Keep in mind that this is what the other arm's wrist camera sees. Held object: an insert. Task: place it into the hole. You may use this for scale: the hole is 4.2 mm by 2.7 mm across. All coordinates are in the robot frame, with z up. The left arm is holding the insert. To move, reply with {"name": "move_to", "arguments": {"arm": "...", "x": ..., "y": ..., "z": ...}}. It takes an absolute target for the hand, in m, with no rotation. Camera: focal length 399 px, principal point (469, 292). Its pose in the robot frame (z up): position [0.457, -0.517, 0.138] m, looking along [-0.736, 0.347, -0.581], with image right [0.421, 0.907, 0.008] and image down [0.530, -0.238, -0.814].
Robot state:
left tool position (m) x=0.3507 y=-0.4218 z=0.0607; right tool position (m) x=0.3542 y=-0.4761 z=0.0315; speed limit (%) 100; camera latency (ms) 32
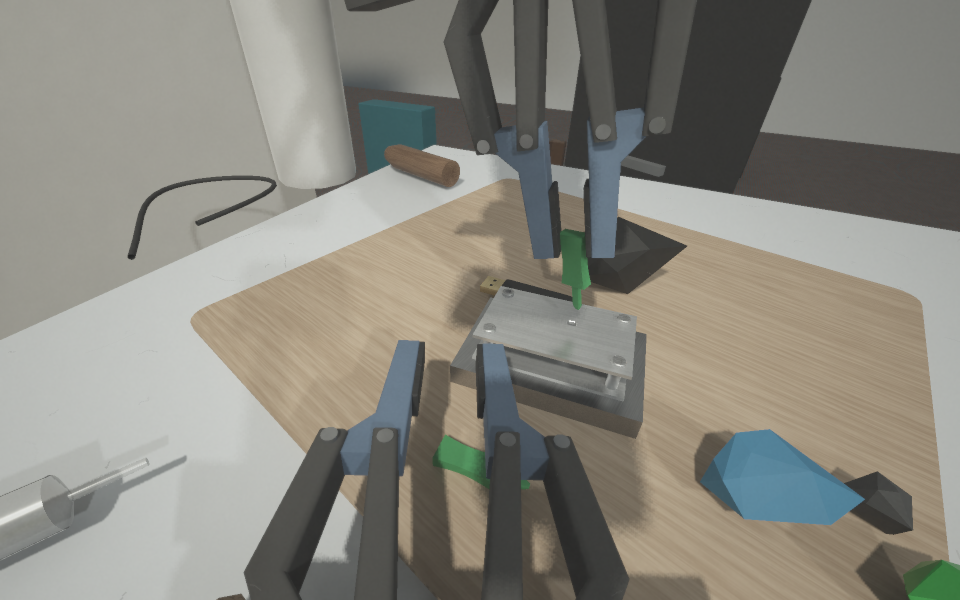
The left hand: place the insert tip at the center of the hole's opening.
{"name": "move_to", "arguments": {"arm": "left", "x": 0.3493, "y": -0.4220, "z": 0.0517}}
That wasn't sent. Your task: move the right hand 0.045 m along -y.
{"name": "move_to", "arguments": {"arm": "right", "x": 0.3542, "y": -0.5211, "z": 0.0315}}
